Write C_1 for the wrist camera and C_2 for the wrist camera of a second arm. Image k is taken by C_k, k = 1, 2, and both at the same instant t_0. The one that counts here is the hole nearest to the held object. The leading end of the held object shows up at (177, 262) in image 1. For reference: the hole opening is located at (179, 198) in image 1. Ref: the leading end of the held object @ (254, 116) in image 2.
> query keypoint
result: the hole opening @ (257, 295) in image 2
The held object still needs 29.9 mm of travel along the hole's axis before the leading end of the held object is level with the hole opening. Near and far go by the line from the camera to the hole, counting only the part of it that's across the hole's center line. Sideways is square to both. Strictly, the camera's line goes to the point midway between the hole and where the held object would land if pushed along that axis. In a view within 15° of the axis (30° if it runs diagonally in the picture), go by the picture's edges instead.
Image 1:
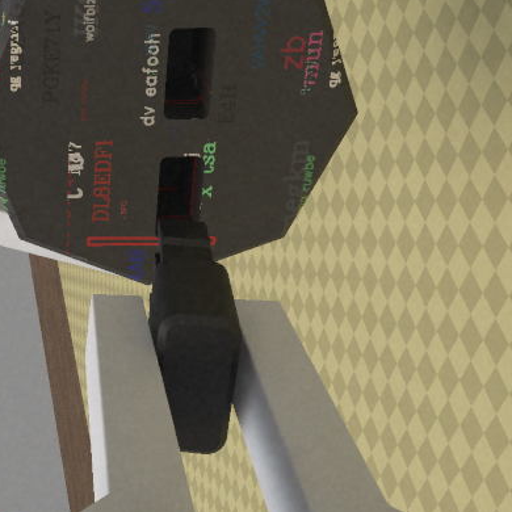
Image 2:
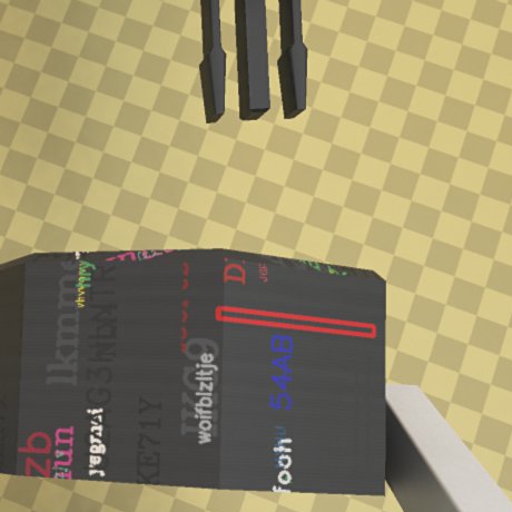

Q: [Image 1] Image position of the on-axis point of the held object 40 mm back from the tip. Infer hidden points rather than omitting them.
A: (191, 377)

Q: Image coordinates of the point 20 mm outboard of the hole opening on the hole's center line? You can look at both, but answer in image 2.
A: (259, 181)

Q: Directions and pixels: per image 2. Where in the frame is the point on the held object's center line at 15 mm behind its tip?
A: (250, 28)

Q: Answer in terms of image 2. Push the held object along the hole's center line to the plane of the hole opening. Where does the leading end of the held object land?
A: (251, 290)

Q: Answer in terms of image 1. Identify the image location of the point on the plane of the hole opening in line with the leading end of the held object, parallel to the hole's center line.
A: (153, 186)

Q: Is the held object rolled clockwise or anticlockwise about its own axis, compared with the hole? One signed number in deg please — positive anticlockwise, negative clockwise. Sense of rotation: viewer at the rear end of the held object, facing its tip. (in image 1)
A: -3

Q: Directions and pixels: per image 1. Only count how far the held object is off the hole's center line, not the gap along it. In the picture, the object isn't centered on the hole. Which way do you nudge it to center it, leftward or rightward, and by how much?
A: Rightward, 3.9 mm

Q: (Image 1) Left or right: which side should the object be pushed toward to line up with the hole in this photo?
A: right

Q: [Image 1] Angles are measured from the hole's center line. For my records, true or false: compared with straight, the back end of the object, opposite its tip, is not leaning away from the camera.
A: True

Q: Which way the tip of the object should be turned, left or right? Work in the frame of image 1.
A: It should be turned to the left.

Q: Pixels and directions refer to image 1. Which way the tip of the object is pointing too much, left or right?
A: It points too much to the right.

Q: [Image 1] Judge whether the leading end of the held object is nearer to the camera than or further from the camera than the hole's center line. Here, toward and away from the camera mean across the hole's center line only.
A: nearer

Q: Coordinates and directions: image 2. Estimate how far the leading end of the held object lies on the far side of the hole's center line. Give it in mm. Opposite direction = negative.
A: -5.6

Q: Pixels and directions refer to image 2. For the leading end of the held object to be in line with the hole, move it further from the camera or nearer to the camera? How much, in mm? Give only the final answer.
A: further, 5.6 mm
